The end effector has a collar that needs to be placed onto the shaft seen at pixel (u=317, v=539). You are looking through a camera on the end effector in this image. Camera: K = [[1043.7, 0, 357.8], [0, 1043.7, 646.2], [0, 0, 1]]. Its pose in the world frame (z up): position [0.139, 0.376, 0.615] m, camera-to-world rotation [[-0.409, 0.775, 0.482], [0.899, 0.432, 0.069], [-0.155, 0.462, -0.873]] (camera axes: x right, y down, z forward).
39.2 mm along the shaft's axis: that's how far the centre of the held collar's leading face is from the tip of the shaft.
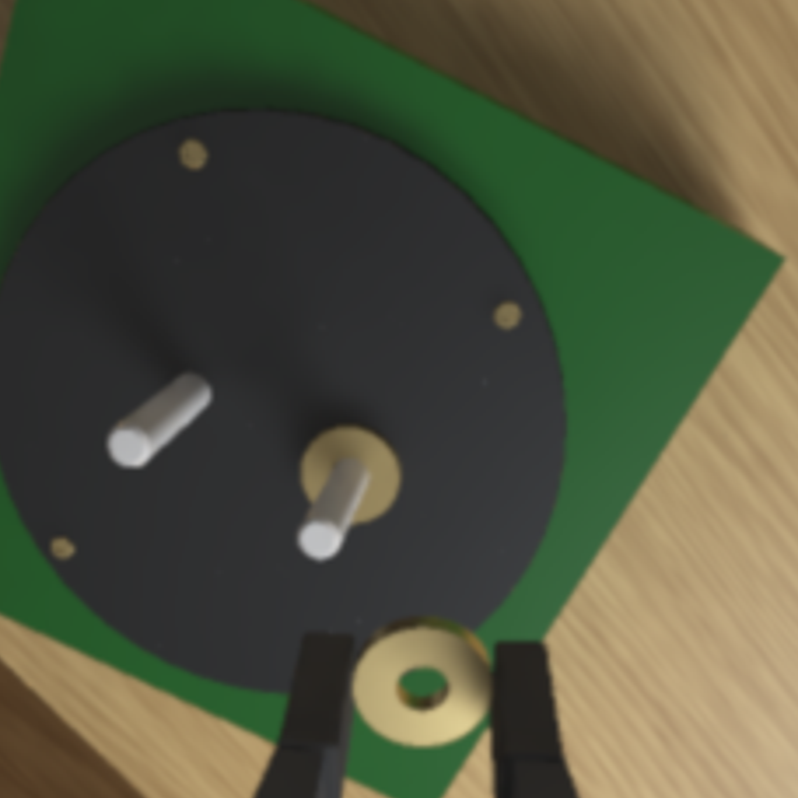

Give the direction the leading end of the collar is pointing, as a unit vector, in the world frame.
[0.00, -0.12, -0.99]
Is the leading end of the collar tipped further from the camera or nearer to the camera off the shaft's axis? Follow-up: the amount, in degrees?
0.7 degrees nearer
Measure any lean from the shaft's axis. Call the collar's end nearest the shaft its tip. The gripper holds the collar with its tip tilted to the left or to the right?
The tip is tilted to the left.
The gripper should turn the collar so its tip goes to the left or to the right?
So the tip goes to the right.
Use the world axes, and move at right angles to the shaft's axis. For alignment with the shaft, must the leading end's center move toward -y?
Yes
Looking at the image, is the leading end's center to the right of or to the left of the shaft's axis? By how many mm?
27.5 mm right
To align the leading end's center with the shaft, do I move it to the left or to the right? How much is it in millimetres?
27.5 mm left
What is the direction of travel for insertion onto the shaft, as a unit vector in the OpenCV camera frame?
[0.16, -0.46, 0.87]
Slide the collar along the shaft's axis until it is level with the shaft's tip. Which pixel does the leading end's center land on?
(441, 583)
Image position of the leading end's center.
(422, 673)
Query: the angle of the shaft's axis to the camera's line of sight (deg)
24.6
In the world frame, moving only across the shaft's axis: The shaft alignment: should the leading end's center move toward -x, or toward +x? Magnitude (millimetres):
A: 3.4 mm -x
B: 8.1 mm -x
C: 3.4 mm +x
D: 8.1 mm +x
C
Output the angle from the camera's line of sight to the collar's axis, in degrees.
32.1
